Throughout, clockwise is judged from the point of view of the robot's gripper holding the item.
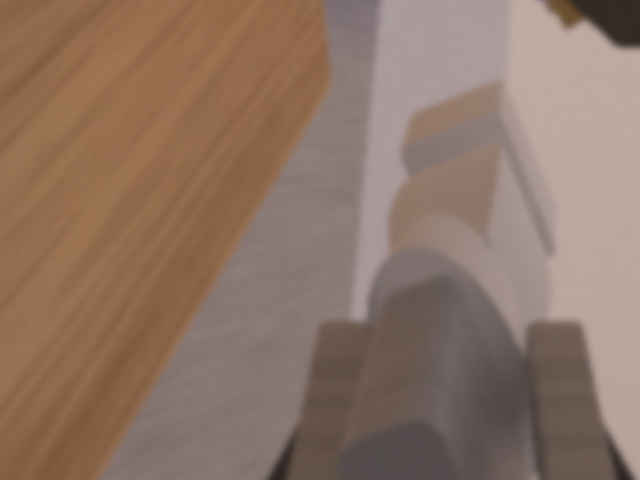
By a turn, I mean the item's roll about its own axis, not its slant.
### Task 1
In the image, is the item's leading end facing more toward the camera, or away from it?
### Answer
Away
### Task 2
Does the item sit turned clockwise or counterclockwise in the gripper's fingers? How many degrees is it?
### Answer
Counterclockwise, 23 degrees
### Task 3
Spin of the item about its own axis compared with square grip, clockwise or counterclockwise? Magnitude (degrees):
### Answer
Counterclockwise, 23 degrees
